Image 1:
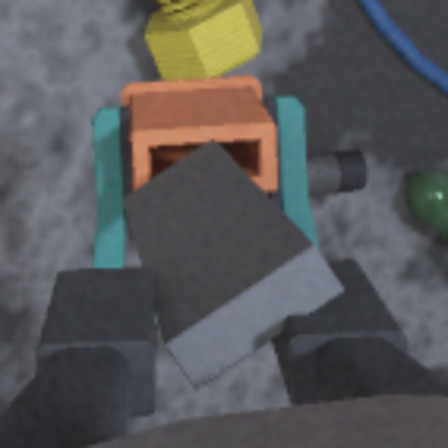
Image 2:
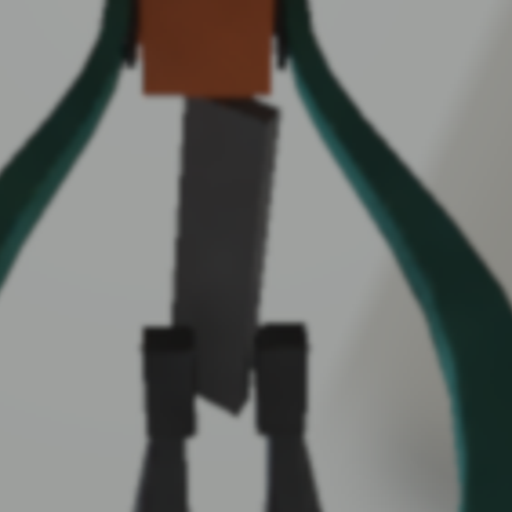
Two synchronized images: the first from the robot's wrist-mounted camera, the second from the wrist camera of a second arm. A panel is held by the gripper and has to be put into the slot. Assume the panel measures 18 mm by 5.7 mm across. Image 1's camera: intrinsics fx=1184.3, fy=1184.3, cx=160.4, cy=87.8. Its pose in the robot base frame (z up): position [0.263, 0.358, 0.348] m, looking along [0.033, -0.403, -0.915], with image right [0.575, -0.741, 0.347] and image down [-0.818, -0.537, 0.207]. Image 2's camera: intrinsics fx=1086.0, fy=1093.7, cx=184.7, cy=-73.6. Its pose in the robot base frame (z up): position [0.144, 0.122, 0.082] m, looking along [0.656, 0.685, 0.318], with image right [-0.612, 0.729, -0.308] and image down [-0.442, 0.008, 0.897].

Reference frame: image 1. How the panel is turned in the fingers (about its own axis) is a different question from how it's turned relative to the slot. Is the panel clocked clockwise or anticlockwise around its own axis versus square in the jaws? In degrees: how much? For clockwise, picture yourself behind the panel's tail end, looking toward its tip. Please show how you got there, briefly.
Across its tip, its midline runs from (132, 212) to (222, 152)
Square in the fingers, that would run from (123, 185) to (231, 179)
So it's rolled about 31° anticlockwise
Answer: Anticlockwise, 31 degrees
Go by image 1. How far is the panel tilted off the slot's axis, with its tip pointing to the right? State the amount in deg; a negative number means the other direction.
-4
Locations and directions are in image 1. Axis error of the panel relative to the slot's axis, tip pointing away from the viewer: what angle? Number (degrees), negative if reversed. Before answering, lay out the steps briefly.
If it were straight, the panel would be seen about 16° from end-on
It's seen about 11° from end-on
Its tail end leans 16 - 11 = 5° toward the viewer, so its tip points away from the viewer
Answer: +5
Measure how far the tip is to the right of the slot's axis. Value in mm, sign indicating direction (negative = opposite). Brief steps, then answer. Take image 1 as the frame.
Tip at (177, 182), slot at (205, 161)
Gap along the axis ≈ 2.0 mm
Pushed straight in, it lands at (176, 179)
Its miss has a component of 31.8 px to the left
Scale that way ≈ 5.99 px/mm
Offset = 31.8 / 5.99 = 5.3 mm
Answer: -5.3
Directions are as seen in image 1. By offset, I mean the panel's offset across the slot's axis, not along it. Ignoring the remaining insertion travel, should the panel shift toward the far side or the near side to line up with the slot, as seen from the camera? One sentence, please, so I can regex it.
It should shift toward the near side.
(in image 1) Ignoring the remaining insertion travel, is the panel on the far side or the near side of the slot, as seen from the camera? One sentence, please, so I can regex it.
It is on the far side.
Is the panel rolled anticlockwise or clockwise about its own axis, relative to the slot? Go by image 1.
Anticlockwise
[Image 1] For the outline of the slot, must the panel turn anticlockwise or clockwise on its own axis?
Clockwise
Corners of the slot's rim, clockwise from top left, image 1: (148, 146), (259, 139), (261, 176), (150, 183)
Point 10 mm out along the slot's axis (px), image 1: (209, 177)
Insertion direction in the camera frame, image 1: [-0.03, -0.19, 0.98]
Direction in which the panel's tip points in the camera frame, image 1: [-0.08, -0.09, 0.99]
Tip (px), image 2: (232, 98)
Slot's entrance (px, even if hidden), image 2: (206, 82)
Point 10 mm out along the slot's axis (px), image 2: (206, 127)
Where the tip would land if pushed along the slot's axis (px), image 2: (232, 89)
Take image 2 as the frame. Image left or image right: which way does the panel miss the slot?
Image right
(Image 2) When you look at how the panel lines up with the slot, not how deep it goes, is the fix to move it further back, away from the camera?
Yes
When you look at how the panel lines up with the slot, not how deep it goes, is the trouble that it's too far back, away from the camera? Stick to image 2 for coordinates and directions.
No
